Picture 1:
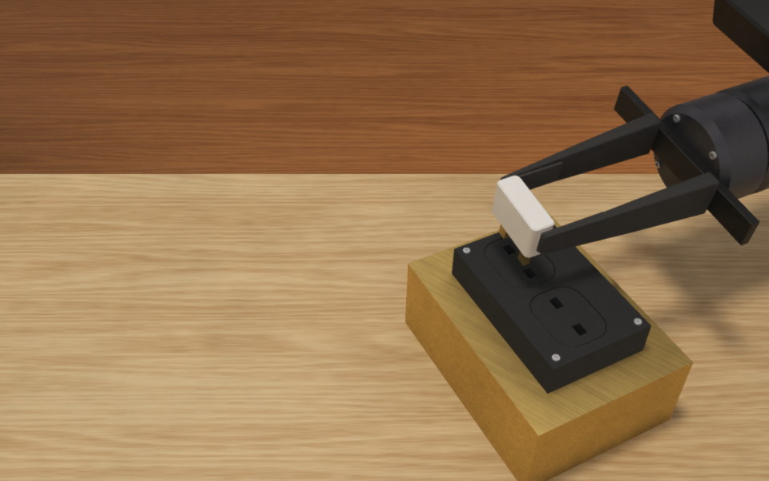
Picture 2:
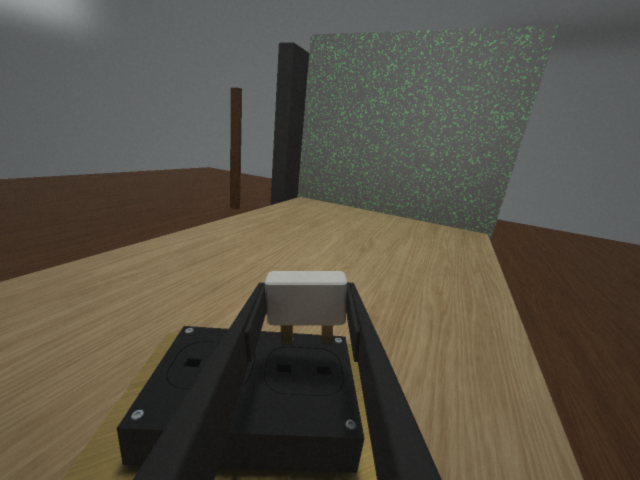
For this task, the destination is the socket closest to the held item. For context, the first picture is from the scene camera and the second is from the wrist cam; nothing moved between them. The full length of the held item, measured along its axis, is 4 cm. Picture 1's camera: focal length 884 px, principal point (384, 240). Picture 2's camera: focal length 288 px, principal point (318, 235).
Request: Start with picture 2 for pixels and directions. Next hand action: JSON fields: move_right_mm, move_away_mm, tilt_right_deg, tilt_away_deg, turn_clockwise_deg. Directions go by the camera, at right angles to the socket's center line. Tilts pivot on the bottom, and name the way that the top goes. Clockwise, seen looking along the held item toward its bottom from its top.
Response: {"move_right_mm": 0.0, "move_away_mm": -5.8, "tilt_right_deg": 6, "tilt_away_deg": 0, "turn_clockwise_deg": -2}
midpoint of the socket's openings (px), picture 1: (519, 260)
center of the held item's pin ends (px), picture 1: (513, 248)
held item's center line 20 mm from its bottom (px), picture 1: (519, 225)
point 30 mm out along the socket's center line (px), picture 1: (525, 224)
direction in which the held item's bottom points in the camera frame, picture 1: [-0.06, 0.65, 0.76]
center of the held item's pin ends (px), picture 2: (307, 342)
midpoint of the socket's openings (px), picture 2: (304, 368)
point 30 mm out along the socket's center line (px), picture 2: (309, 322)
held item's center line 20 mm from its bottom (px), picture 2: (306, 311)
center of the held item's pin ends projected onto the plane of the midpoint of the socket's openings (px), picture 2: (305, 361)
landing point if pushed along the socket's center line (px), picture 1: (511, 263)
